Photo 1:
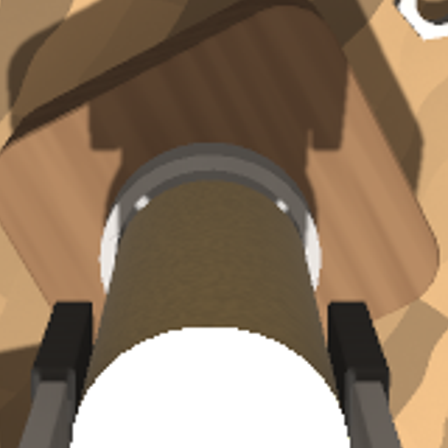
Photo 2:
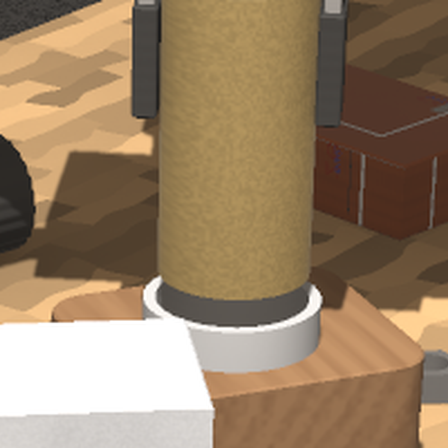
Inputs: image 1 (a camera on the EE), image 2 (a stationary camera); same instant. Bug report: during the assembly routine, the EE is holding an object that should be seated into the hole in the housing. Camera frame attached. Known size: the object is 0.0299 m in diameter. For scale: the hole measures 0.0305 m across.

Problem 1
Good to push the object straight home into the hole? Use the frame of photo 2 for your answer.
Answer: Yes. It's lined up and straight, so slide it straight in.
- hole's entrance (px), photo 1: [210, 262]
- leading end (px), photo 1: [211, 272]
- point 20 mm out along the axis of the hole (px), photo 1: [210, 308]
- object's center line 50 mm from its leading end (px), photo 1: [210, 422]
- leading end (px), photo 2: [233, 270]
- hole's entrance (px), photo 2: [232, 297]
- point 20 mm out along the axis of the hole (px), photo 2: [235, 199]
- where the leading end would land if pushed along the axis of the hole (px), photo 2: [233, 296]
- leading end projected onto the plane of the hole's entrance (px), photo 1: [211, 260]
